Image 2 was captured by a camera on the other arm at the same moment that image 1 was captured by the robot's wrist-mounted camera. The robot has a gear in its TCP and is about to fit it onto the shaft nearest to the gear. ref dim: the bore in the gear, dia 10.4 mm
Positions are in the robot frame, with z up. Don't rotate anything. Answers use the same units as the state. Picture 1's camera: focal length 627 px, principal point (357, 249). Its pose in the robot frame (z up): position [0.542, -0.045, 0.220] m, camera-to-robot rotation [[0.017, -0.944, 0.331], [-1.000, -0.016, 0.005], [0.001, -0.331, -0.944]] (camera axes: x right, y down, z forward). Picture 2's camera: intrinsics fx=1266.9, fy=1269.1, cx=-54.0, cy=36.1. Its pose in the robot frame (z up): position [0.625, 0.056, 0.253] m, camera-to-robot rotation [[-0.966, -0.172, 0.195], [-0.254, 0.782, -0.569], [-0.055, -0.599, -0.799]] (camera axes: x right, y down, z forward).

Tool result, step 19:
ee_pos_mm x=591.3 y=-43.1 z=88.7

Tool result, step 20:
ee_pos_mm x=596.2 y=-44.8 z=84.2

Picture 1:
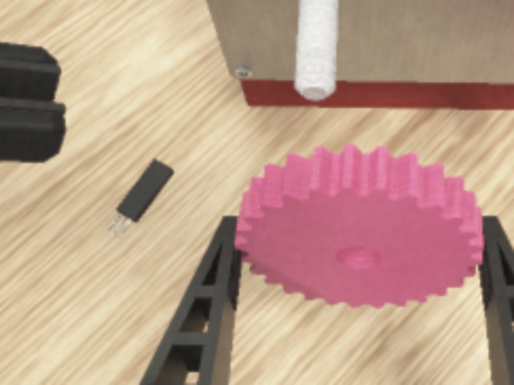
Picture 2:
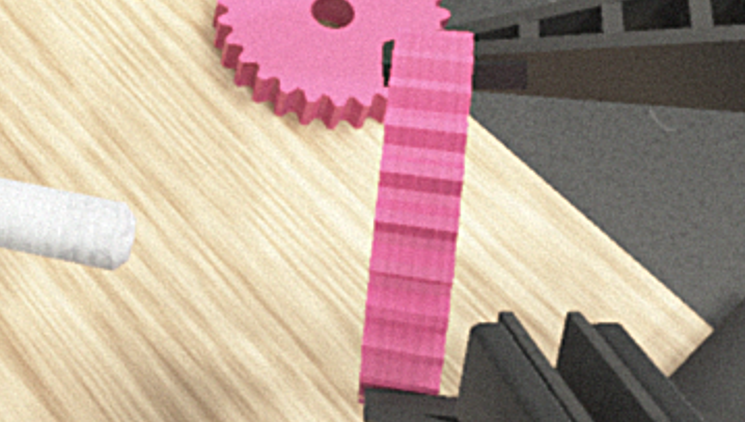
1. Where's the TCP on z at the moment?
84.2
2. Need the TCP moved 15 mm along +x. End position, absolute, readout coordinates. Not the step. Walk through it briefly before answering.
Now at x=596.2 y=-44.8 z=84.2
Move by x=15.0 y=0.0 z=0.0
x: 596.2 + 15.0 = 611.2
y: -44.8 + 0.0 = -44.8
z: 84.2 + 0.0 = 84.2
Answer: x=611.2 y=-44.8 z=84.2
